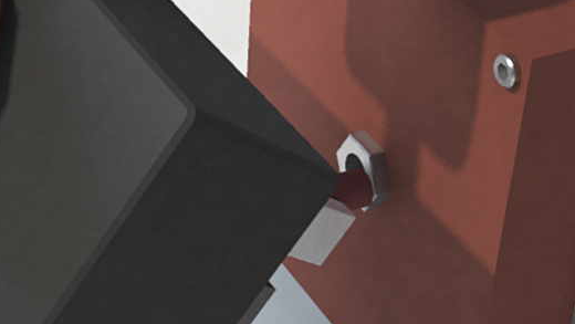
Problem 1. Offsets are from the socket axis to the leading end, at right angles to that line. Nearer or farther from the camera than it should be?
nearer
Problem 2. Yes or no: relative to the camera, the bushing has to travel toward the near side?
No
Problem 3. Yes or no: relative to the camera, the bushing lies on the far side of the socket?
No
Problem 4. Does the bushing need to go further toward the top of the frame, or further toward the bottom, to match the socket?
Further toward the top
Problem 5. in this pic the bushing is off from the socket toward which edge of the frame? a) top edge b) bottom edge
b
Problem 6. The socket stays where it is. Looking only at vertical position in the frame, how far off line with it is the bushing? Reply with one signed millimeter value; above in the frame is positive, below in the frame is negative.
-3.6 mm
